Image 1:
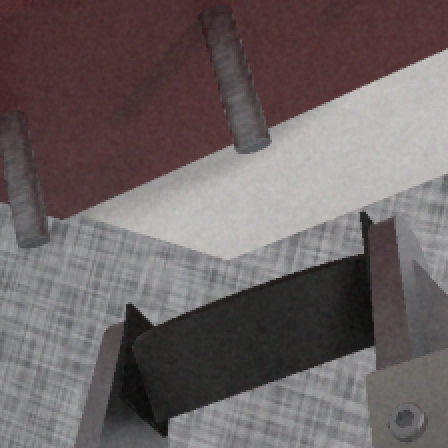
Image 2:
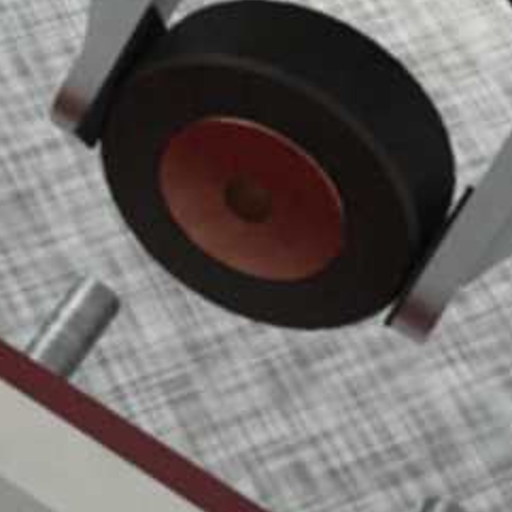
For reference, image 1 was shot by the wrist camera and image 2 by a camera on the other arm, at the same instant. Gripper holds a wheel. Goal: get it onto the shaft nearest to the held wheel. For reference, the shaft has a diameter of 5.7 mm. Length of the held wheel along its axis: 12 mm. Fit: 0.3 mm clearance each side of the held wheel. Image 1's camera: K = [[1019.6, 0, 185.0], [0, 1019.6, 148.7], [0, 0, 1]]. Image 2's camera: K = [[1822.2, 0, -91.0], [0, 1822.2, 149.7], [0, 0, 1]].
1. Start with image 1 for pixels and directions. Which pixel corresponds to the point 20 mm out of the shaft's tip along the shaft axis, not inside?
[289, 268]
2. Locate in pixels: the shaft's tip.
[253, 145]
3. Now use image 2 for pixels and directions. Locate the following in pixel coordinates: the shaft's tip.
[98, 295]
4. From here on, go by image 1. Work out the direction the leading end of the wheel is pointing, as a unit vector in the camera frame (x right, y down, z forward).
[-0.33, -0.91, 0.24]
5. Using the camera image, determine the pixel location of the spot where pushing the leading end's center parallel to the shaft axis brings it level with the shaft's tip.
[219, 166]
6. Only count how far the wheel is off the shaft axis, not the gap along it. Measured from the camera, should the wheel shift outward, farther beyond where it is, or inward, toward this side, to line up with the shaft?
Inward
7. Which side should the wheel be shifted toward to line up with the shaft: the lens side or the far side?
the lens side
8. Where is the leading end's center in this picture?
[255, 298]
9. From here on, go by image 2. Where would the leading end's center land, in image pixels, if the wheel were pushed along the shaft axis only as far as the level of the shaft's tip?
[151, 339]
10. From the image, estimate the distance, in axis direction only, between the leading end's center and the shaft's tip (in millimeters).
22 mm
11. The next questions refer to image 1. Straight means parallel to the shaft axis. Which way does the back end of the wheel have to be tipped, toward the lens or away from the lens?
Toward the lens
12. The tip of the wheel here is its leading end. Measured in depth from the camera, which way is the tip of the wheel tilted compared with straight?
Toward the camera
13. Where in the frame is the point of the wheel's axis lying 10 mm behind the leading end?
[279, 362]
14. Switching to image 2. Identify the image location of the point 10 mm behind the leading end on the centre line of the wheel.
[285, 151]
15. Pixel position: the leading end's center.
[248, 201]
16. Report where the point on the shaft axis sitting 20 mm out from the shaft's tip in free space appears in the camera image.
[190, 171]
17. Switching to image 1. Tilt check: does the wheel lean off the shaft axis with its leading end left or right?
Left
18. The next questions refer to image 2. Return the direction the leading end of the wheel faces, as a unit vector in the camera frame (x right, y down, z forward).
[-0.54, 0.58, -0.61]
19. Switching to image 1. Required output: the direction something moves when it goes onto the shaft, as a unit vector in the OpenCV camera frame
[-0.24, -0.90, 0.38]
